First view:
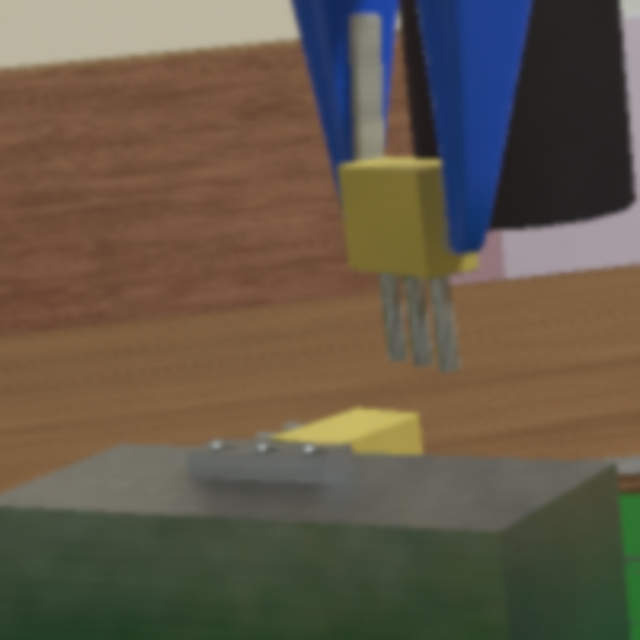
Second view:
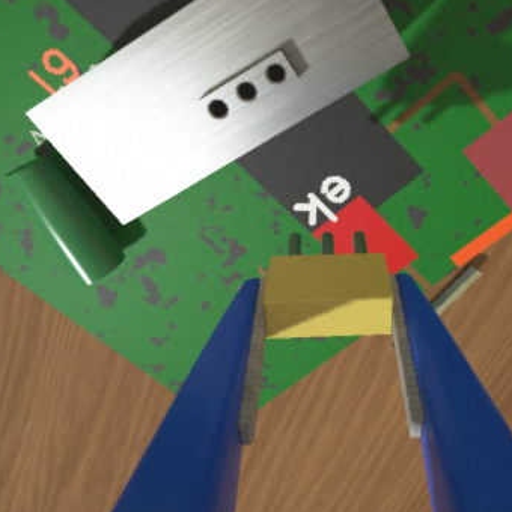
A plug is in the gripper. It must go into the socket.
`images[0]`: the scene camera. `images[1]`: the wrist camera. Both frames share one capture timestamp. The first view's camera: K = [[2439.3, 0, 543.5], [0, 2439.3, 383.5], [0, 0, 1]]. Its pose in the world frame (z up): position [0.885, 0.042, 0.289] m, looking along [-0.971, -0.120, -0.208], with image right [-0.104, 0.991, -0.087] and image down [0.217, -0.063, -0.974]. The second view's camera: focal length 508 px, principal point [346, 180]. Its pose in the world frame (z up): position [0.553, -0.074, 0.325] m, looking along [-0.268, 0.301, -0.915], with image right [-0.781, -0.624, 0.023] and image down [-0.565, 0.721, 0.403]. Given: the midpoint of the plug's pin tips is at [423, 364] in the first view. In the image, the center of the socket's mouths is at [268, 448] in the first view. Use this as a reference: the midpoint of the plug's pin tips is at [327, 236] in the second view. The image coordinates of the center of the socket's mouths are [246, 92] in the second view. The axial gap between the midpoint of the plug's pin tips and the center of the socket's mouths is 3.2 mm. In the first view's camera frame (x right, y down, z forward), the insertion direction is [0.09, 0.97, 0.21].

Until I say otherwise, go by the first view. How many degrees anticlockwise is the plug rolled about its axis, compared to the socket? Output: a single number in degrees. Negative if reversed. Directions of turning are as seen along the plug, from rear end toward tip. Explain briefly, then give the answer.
Across its tip, its midline runs from [415, 366] to [431, 363]
Matched to the socket, that would run from [418, 366] to [428, 362]
So it's rolled about 30° clockwise
Answer: -30
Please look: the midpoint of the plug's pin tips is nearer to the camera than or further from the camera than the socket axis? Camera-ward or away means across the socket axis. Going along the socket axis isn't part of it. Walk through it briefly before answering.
The first view: tip at [423, 364], socket at [268, 448]
The second view: tip at [327, 236], socket at [246, 92]
Let g be the gap along the axis, d the offset away from the first view's camera, and s the offset to the right in the first view
s ≈ 24.3 mm
In the first view it looks 10.2 mm out along the axis: 0.97 g + 0.22 d - 0.01 s = 10.2
In the second view it looks 35.9 mm across the axis (right is positive): 0.99 d + 0.15 s = 35.9
Solving: g = 3.4 mm, d = 32.6 mm
Answer: further
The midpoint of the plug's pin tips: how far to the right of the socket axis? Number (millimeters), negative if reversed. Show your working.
Tip at [423, 364], socket at [268, 448]
Gap along the axis ≈ 3.2 mm
Pushed straight in, it lands at [425, 384]
Its miss has a component of 162.2 px to the right
Scale that way ≈ 6.67 px/mm
Offset = 162.2 / 6.67 = 24.3 mm
Answer: 24.3
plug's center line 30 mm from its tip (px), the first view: [402, 175]
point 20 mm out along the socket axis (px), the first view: [253, 311]
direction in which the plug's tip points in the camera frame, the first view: [0.10, 0.98, 0.19]
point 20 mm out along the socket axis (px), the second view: [230, 117]
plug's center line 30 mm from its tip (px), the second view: [329, 313]
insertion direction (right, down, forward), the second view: [-0.02, -0.40, 0.92]
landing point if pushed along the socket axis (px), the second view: [327, 230]
